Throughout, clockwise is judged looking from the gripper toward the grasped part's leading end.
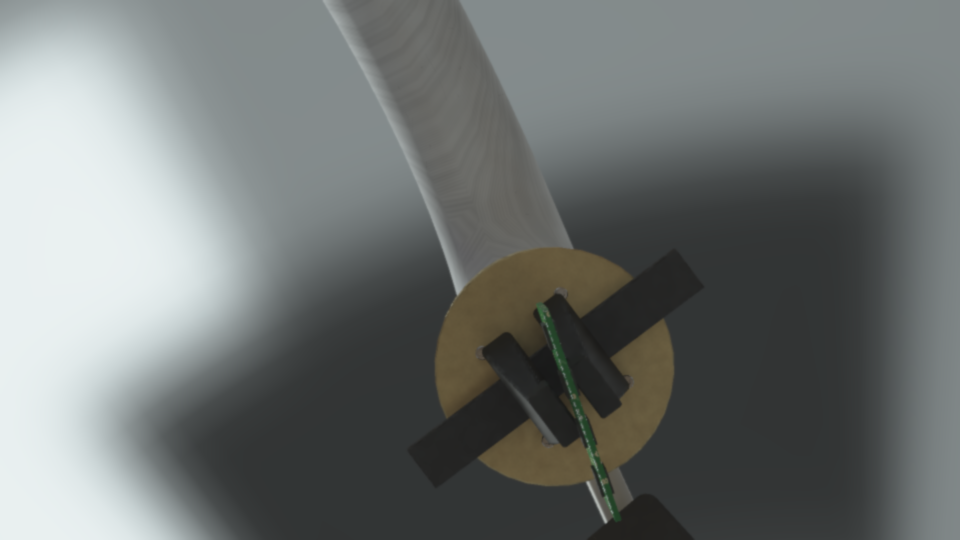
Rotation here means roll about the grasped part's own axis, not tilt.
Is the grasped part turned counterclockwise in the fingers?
yes

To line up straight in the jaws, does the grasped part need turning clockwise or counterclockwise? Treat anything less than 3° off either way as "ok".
clockwise
